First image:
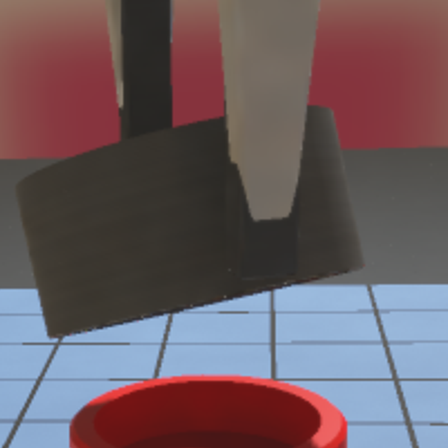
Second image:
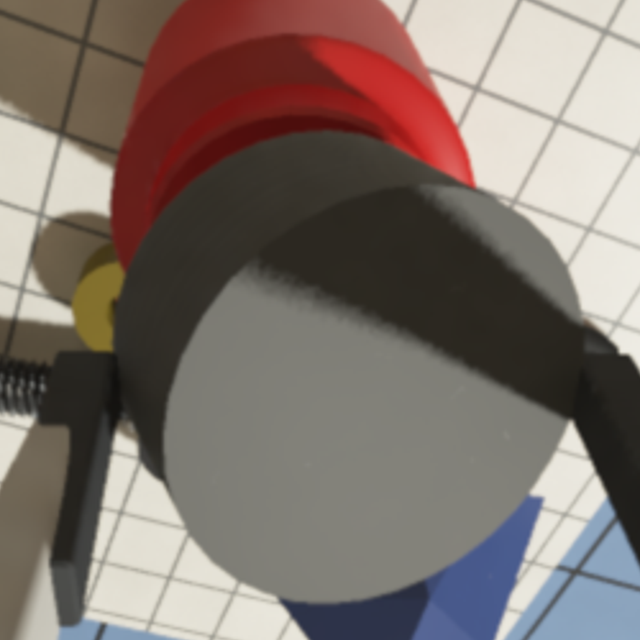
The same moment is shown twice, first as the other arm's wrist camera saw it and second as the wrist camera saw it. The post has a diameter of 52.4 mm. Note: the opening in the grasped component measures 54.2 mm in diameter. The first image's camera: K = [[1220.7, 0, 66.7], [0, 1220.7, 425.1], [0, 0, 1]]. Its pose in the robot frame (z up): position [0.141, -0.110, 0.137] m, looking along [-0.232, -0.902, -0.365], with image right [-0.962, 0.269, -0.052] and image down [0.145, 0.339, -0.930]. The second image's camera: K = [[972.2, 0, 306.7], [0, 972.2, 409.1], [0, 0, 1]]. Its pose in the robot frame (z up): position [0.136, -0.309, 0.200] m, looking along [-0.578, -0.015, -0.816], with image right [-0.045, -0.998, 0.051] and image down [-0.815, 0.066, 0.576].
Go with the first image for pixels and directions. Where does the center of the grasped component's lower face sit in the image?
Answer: [204, 304]
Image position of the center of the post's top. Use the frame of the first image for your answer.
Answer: [206, 418]
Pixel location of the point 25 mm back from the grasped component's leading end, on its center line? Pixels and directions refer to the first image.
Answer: [175, 169]
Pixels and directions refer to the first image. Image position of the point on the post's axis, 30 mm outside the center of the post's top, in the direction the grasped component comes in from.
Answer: [204, 263]
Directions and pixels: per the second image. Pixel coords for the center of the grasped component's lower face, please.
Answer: [306, 329]
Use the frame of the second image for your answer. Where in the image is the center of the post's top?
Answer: [298, 262]
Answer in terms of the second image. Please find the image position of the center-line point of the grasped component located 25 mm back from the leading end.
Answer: [379, 403]
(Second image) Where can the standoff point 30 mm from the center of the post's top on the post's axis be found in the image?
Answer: [307, 356]
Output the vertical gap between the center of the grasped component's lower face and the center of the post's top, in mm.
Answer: 22.3 mm
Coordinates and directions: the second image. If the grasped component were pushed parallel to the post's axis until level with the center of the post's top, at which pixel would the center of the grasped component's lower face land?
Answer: [299, 262]
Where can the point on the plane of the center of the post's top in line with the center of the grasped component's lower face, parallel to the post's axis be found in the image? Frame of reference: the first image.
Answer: [205, 417]
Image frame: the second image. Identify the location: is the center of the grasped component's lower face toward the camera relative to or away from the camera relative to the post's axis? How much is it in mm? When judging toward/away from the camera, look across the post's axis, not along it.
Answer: 0.0 mm
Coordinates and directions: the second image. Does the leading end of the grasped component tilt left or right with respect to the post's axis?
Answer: Left
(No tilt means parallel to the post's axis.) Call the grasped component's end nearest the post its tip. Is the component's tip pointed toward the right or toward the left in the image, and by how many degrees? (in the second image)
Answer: Toward the left, 20°
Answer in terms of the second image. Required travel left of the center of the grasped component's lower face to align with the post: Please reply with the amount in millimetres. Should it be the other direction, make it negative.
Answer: 0.3
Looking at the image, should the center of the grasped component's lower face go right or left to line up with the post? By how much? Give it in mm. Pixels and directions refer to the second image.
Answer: Left, 0.3 mm
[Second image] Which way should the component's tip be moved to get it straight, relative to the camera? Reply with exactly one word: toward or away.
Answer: toward
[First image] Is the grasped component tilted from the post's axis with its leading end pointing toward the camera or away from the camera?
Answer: Toward
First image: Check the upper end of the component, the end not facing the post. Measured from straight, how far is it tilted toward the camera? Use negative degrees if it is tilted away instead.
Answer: -17°
